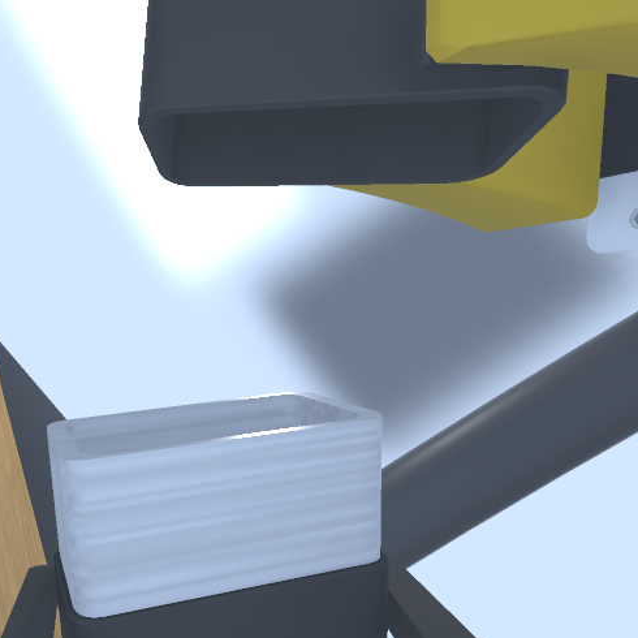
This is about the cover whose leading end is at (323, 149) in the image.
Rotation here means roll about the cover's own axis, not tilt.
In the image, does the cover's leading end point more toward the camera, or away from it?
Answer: toward

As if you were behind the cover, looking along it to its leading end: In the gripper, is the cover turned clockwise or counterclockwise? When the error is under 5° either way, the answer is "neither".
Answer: clockwise

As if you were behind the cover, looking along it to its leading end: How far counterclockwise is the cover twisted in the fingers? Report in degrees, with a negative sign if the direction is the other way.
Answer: -29

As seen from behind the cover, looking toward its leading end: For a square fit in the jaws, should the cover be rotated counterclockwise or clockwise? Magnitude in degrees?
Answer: 29° counterclockwise
